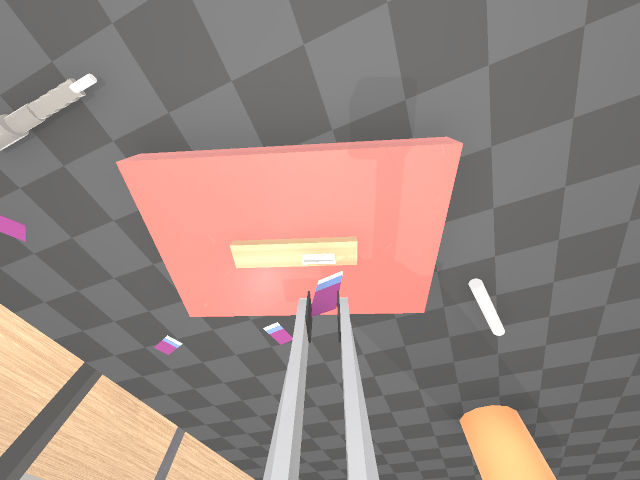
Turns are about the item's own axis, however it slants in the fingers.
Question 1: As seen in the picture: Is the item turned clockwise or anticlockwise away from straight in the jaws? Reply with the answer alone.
anticlockwise
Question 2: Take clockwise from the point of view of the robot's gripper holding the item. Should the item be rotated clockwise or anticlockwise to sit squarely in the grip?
clockwise
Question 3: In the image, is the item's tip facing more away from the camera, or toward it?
away
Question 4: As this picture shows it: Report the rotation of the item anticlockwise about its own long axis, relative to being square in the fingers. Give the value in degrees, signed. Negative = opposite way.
31
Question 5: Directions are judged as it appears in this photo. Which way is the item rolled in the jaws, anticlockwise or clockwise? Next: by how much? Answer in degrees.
anticlockwise, 31°
